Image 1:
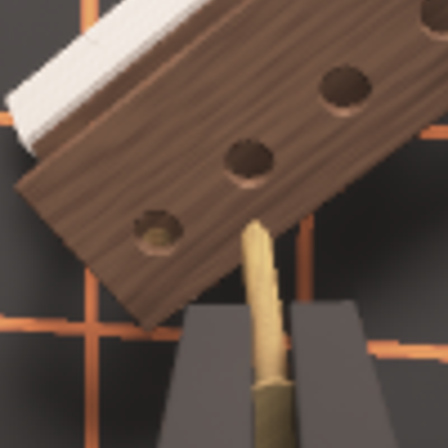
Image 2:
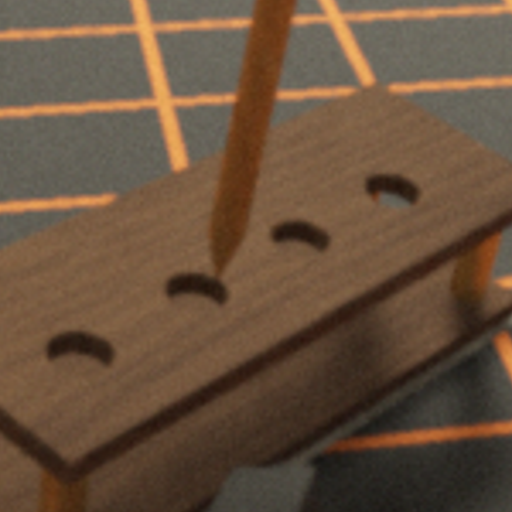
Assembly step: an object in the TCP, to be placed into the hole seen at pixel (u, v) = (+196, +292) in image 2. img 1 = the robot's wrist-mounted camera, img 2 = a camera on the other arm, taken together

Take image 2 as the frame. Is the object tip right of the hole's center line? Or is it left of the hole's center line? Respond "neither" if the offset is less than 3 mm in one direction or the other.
neither
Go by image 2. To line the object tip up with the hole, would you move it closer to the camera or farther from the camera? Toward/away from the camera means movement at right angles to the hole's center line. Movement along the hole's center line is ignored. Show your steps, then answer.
Image 2: tip at [217, 277], hole at [196, 292]
Image 1: tip at [253, 222], hole at [249, 163]
Let g be the gap along the axis, d the offset away from image 2's camera, and s the offset to the right in image 2
s ≈ 1.9 mm
In image 2 it looks 2.0 mm out along the axis: 0.79 g + 0.61 d = 2.0
In image 1 it looks 8.5 mm out along the axis: 0.34 g - 0.91 d + 0.24 s = 8.5
Solving: g = 7.3 mm, d = -6.1 mm
=> farther
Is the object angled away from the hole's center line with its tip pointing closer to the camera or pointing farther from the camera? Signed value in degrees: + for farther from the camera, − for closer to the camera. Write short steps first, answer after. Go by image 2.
If it were straight, the object would be seen about 53° from end-on
It's seen about 53° from end-on
Its tail end leans 53 - 53 = 0°
=> 0
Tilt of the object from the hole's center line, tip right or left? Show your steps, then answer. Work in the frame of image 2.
Tip at [217, 277]
30 mm back along its center line: [267, 39]
If it were straight, that would be at [259, 38]
The difference has a component of 8.6 px right
At about 10.17 px/mm, that's 8.6 / 10.17 = 0.8 mm
Its tail end leans asin(0.8 / 30) = 2° that way, so its tip points left
=> left
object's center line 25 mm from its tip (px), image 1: [262, 299]
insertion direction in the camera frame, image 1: [0.10, -0.32, 0.94]
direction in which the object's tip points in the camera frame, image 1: [0.07, -0.33, 0.94]
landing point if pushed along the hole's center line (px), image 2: [208, 328]
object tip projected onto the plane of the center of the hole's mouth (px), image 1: [252, 204]
